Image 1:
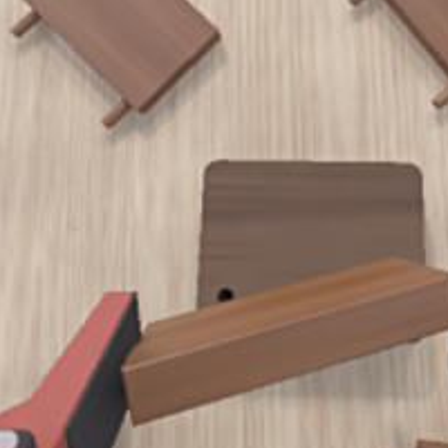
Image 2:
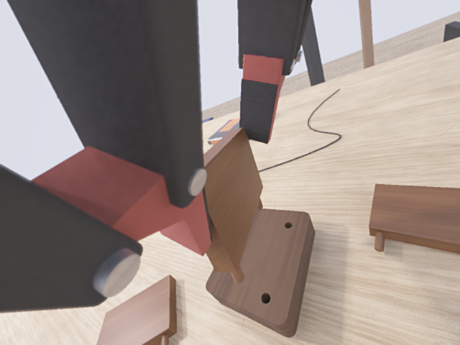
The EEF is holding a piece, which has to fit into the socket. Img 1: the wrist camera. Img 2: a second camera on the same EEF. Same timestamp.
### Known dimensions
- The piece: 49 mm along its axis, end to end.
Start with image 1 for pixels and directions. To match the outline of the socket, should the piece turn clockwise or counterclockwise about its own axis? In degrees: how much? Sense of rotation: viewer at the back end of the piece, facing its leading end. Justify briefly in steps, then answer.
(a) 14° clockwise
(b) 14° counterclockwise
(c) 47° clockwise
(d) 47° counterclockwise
Across its leading end, its midline runs from [170, 329] to [370, 274]
Matched to the socket, that would run from [168, 301] to [373, 299]
So it's rolled about 14° counterclockwise
Final answer: a
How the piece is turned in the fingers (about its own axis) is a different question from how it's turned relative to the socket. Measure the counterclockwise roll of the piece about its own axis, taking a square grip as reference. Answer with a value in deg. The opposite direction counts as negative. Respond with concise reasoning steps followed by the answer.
Across its leading end, its midline runs from [170, 329] to [370, 274]
Square in the fingers, that would run from [168, 303] to [373, 297]
So it's rolled about 13° counterclockwise
Final answer: 13
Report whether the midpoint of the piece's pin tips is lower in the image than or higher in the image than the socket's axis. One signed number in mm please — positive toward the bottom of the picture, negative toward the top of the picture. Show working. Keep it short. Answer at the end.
Leading end at [274, 300], socket at [304, 297]
Gap along the axis ≈ 28.4 mm
Pushed straight in, it lands at [281, 287]
Its miss has a component of 10.8 px toward the top of the picture
Scale that way ≈ 3.62 px/mm
Offset = 10.8 / 3.62 = 3.0 mm
Final answer: -3.0
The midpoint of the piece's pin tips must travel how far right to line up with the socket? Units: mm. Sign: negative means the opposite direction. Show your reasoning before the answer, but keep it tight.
Leading end at [274, 300], socket at [304, 297]
Gap along the axis ≈ 28.4 mm
Pushed straight in, it lands at [281, 287]
Its miss has a component of 22.7 px left
Scale that way ≈ 3.46 px/mm
Offset = 22.7 / 3.46 = 6.6 mm
Final answer: 6.6
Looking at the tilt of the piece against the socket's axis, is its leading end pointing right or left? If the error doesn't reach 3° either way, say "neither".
Left
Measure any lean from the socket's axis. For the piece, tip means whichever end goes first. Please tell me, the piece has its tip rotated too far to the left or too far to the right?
Too far to the left.
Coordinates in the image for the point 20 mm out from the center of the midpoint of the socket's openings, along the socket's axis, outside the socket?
[302, 308]
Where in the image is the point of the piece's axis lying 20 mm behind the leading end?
[284, 314]
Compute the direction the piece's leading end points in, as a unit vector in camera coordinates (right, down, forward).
[-0.18, 0.18, 0.97]
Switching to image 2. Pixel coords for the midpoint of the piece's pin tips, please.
[252, 236]
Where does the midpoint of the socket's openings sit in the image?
[278, 256]
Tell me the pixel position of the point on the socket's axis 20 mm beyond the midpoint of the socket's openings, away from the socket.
[267, 236]
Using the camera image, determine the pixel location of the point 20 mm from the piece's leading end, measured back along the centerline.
[239, 203]
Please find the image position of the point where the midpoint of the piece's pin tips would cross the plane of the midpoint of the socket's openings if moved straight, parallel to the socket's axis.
[270, 266]
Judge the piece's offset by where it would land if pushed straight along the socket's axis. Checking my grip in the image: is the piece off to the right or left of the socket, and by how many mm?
Left, 6.8 mm
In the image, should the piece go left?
No
